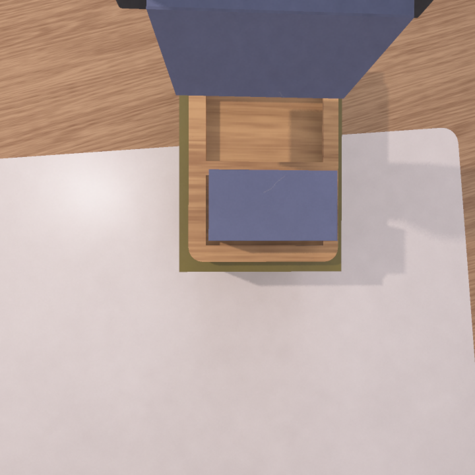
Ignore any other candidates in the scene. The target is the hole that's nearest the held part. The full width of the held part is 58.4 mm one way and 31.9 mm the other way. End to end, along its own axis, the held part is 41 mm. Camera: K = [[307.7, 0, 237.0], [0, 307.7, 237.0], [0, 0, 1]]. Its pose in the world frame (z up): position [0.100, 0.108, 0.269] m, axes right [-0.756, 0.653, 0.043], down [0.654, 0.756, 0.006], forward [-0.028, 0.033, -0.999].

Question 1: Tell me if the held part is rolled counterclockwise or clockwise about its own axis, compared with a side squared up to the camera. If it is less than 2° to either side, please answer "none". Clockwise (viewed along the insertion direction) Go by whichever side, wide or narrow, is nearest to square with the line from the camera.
Counterclockwise

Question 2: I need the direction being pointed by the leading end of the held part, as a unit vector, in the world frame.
[0.00, 0.00, -1.00]

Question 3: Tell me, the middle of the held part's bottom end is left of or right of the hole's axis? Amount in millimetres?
Left, 10.5 mm

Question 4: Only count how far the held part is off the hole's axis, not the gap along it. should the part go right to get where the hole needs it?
yes

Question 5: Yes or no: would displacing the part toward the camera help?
Yes

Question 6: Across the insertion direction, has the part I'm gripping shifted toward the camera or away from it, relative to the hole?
It has shifted away from the camera.

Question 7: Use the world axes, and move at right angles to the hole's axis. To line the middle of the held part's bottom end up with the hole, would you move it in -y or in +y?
+y

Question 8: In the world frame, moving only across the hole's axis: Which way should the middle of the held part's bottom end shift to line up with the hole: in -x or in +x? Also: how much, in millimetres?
-x, 4.2 mm

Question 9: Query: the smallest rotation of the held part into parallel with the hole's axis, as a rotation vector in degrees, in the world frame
[0, 0, 0]

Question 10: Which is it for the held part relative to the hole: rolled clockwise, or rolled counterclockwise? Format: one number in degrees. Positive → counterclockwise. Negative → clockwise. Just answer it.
0

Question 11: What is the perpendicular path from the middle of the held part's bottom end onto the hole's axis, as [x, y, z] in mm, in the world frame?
[-4.2, 9.8, 0.0]
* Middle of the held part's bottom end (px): x=260, y=51
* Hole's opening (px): x=265, y=126
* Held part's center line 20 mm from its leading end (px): x=269, y=9
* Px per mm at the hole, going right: 1.8
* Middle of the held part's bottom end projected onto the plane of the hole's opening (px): x=247, y=117
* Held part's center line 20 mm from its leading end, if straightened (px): x=269, y=9
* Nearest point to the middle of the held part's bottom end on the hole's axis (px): x=288, y=65
